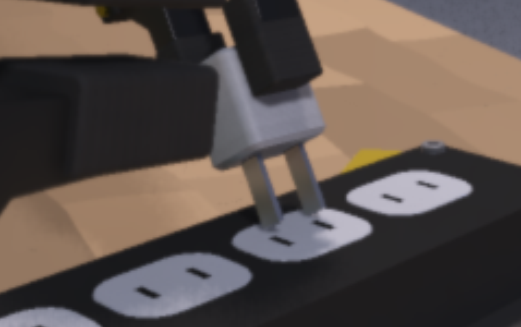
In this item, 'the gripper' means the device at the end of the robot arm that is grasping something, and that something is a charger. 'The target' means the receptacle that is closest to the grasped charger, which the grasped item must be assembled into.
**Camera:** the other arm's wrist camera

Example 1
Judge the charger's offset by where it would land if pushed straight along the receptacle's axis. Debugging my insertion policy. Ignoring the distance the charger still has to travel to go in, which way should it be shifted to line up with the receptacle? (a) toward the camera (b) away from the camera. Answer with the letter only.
a
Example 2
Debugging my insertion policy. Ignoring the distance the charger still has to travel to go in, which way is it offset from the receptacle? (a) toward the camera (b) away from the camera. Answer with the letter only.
b
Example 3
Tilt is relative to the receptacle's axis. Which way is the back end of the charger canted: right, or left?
It's canted left.
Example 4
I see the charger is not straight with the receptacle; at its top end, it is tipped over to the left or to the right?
It is tipped to the left.
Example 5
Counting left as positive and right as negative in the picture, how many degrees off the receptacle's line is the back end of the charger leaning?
18°
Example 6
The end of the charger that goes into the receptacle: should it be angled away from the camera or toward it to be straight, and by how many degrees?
Away from the camera, 25°
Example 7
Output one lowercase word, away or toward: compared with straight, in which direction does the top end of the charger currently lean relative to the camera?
away
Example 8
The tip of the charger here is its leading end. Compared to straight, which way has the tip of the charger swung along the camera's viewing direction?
Toward the camera
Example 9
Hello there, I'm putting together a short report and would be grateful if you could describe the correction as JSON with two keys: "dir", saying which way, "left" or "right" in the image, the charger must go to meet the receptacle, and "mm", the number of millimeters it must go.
{"dir": "right", "mm": 1.5}
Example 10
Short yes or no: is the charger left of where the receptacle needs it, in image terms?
Yes
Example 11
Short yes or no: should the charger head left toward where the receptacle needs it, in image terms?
No
